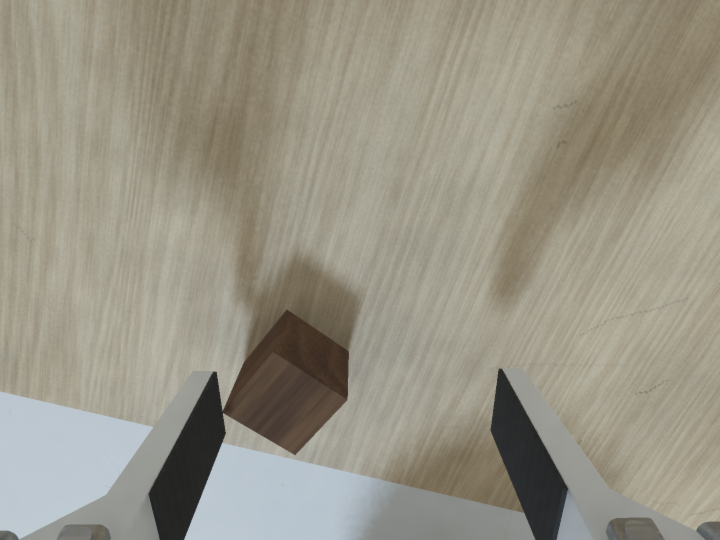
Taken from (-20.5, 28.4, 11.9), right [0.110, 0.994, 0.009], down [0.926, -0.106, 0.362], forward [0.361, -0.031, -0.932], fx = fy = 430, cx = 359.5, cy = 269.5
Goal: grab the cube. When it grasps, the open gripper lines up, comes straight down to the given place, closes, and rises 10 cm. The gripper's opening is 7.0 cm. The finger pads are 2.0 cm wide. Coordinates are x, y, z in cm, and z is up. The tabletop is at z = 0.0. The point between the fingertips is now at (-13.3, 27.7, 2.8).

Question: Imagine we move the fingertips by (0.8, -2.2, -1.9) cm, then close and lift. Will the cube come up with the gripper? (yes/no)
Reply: yes

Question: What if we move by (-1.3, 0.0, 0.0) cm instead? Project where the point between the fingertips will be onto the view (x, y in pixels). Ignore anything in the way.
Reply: (352, 359)

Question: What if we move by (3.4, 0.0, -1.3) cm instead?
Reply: (370, 464)
